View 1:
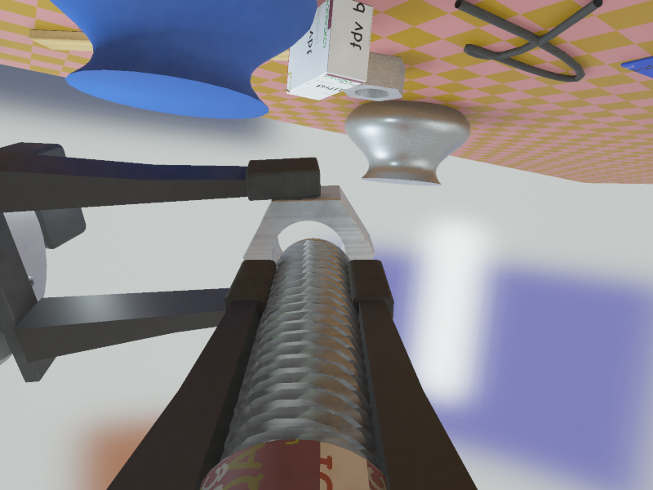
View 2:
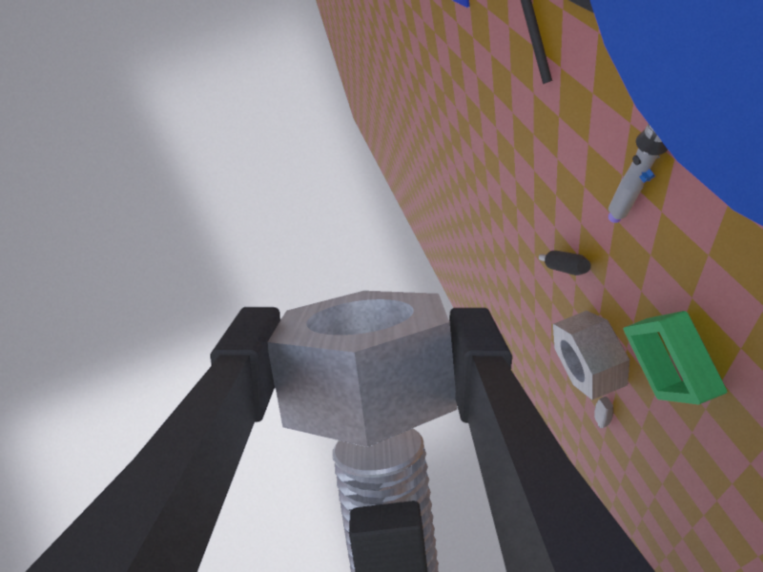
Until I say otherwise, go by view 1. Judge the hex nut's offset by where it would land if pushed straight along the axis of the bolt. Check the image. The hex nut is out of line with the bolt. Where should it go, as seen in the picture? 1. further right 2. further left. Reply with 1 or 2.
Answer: 1

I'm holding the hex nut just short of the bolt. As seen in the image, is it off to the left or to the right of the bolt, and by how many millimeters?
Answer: To the left, 2 mm

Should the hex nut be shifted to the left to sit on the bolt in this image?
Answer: No
